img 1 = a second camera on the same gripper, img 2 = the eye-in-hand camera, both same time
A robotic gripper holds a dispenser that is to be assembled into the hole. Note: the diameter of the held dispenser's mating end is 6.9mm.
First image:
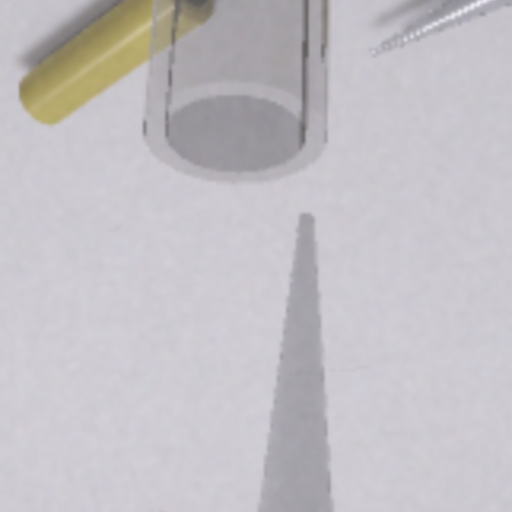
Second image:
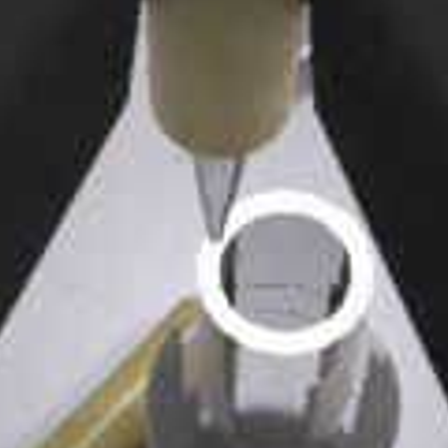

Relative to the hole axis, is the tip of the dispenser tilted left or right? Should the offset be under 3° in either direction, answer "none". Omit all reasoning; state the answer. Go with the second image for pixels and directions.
none

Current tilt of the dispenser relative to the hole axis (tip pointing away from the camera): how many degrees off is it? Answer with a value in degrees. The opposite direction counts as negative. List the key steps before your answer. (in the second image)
If it were straight, the dispenser would be seen about 24° from end-on
It's seen about 20° from end-on
Its tail end leans 24 - 20 = 4° toward the camera, so its tip points away from the camera
=> 4

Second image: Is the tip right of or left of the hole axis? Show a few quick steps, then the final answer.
Tip at (215, 238), hole at (285, 271)
Gap along the axis ≈ 10.0 mm
Pushed straight in, it lands at (215, 276)
Its miss has a component of 69.7 px left
Scale that way ≈ 9.59 px/mm
Offset = 69.7 / 9.59 = 7.3 mm
=> left
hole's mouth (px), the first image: (235, 135)
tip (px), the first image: (306, 216)
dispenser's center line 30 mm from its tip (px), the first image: (296, 498)
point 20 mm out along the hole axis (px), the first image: (227, 309)
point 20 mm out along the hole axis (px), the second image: (293, 190)
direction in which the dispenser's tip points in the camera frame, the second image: [-0.02, 0.57, 0.82]
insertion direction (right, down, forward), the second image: [-0.01, 0.62, 0.78]
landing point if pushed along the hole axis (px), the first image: (308, 132)

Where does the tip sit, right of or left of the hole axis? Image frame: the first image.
right

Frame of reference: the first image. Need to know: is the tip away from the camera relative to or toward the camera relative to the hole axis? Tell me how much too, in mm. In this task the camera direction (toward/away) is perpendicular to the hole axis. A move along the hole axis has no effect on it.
toward, 1.0 mm

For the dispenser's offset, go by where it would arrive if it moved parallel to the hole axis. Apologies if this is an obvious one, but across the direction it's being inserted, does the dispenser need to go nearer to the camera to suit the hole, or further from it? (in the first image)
further
